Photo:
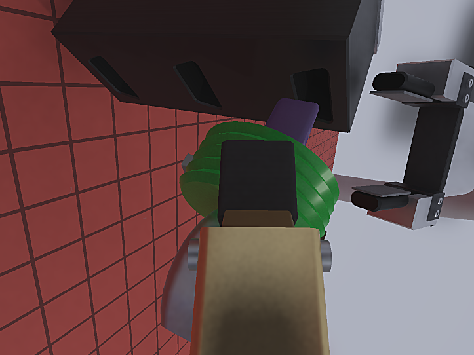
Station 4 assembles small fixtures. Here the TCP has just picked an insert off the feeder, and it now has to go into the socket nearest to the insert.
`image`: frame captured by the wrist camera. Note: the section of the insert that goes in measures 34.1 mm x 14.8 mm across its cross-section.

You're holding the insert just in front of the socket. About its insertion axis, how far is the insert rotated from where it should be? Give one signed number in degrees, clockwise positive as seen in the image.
+18°

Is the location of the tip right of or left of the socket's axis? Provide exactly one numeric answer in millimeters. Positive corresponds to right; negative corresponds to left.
-4

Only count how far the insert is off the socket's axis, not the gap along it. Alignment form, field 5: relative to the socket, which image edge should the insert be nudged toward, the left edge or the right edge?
Right edge

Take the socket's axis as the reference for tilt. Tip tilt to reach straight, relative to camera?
4° toward the camera.

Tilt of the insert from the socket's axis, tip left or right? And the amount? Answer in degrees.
5° right

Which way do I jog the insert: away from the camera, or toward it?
away

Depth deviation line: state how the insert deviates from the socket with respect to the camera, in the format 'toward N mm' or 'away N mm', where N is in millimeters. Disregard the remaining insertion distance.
toward 11 mm
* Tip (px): (293, 124)
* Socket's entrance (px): (312, 97)
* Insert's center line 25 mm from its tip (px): (267, 176)
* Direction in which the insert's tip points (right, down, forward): [0.43, -0.84, 0.34]
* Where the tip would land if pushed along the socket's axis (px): (310, 79)
